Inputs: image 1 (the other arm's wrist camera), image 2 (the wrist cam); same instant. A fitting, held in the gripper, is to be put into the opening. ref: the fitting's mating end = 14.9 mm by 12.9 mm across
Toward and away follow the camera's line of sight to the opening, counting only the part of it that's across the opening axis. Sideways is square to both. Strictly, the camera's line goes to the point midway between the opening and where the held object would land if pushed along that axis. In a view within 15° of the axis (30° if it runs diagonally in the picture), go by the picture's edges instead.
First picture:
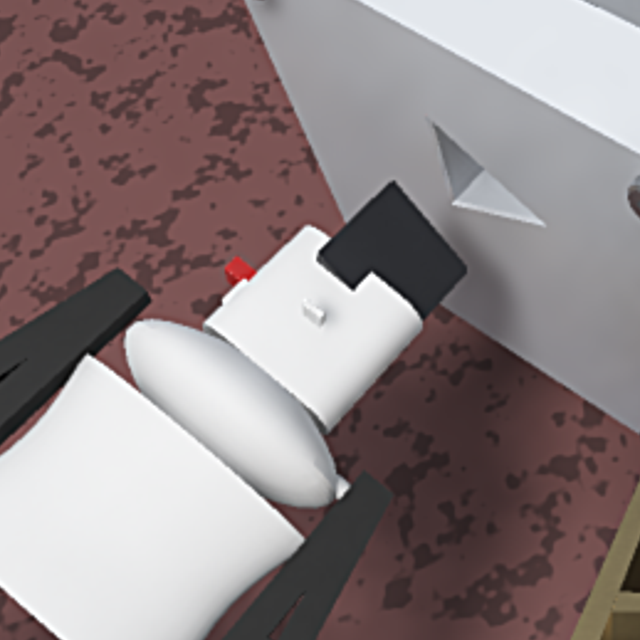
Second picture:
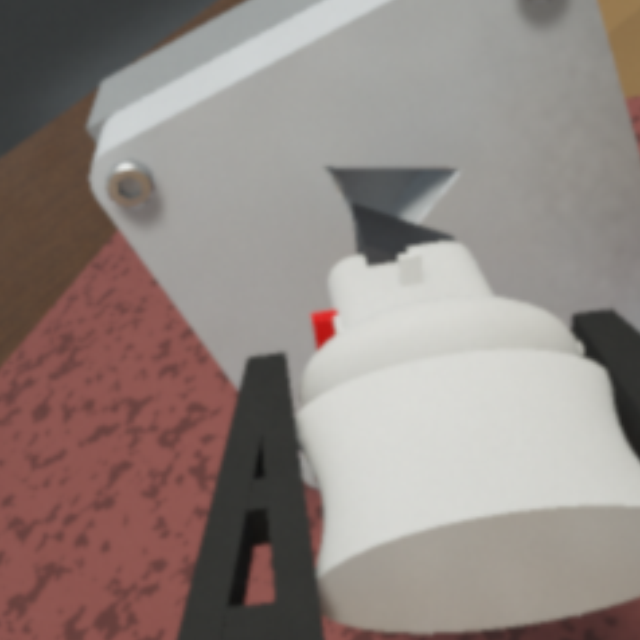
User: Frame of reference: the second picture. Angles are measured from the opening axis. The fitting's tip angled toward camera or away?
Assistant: away
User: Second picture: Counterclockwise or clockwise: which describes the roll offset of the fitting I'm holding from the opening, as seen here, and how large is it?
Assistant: Clockwise, 18°.
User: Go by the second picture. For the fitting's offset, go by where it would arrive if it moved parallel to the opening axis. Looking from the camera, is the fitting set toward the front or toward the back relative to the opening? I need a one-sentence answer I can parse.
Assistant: It is set toward the back.
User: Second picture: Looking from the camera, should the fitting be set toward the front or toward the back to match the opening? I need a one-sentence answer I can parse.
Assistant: It should be set toward the front.
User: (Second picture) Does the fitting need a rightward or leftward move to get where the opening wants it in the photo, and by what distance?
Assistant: Rightward, 2.2 mm
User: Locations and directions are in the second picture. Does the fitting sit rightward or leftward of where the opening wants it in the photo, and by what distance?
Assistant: Leftward, 2.2 mm
